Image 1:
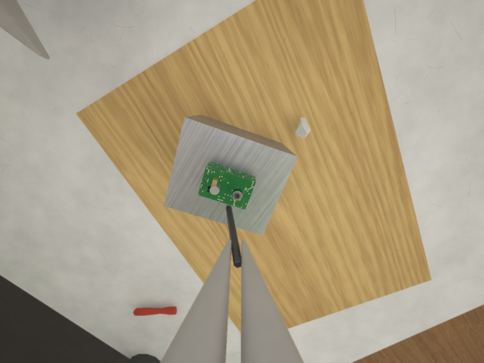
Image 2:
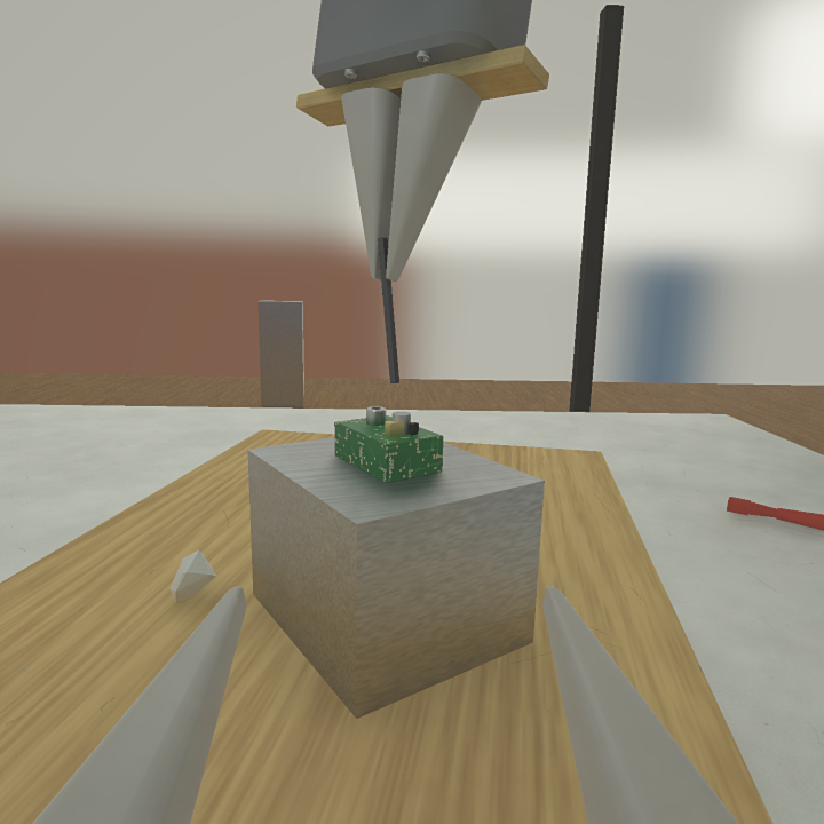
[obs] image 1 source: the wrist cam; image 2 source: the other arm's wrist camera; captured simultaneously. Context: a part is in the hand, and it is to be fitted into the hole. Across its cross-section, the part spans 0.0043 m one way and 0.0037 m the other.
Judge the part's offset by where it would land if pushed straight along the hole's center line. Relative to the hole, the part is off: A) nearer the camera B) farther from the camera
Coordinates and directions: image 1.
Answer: B

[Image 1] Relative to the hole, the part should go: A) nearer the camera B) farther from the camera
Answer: A

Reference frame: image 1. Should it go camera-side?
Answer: Yes.

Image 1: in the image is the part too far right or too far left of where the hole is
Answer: too far left

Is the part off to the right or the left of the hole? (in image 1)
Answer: It's off to the left.

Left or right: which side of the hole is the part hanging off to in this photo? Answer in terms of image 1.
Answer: left

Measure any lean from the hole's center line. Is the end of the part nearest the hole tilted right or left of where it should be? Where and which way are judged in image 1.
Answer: left
